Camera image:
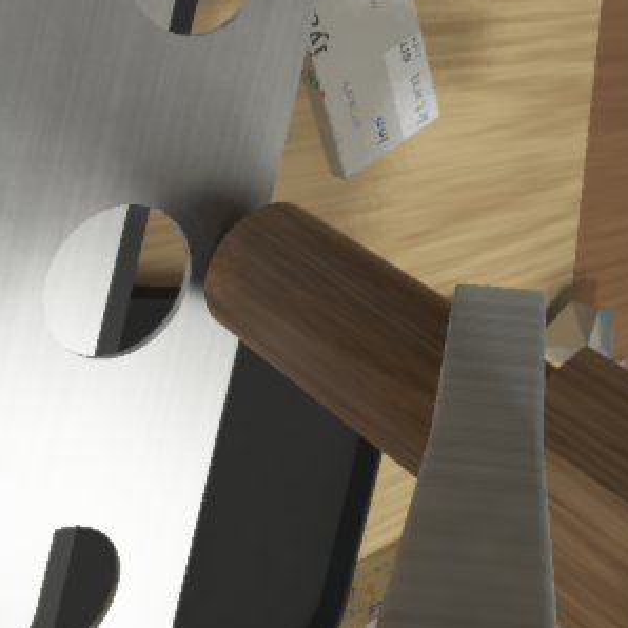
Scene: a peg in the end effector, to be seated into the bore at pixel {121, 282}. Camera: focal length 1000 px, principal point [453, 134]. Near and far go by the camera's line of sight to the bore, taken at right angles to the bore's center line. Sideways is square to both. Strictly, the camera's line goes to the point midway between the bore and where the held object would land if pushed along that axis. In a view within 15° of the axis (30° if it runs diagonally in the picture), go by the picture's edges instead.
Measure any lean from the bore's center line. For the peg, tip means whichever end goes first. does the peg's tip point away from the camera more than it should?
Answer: no

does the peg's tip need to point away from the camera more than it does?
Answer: yes

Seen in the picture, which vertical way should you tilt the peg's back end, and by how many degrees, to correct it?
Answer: Up, 7°

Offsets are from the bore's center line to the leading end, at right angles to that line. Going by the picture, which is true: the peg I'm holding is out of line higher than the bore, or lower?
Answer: higher

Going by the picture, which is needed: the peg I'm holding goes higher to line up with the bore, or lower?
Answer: lower

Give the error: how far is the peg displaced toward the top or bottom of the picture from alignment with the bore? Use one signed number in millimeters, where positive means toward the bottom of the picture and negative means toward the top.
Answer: -12.6 mm

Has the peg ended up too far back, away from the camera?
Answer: Yes
